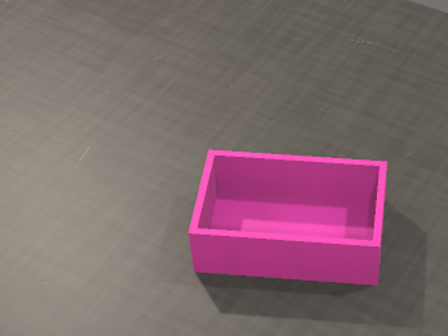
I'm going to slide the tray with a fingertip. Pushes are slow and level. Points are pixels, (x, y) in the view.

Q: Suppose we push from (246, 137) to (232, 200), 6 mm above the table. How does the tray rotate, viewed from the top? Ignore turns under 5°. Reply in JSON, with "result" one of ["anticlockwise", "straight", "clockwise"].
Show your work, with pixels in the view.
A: In the view, it goes mostly down.
The center of mass is at (291, 221). Projected to the push's height, it's at (292, 227).
The push's line passes left of the center of mass.
Pushing down, left of the center of mass, turns it counterclockwise.
Answer: {"result": "anticlockwise"}
